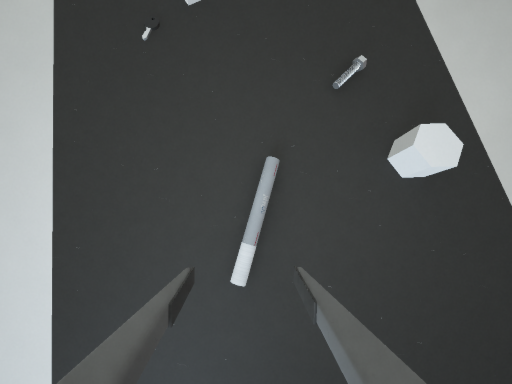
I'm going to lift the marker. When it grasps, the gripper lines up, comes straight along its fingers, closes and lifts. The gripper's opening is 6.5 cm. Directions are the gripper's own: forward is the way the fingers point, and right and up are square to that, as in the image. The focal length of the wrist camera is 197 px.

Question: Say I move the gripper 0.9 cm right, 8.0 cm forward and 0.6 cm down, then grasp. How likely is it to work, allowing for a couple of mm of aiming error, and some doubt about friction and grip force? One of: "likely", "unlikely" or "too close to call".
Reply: too close to call
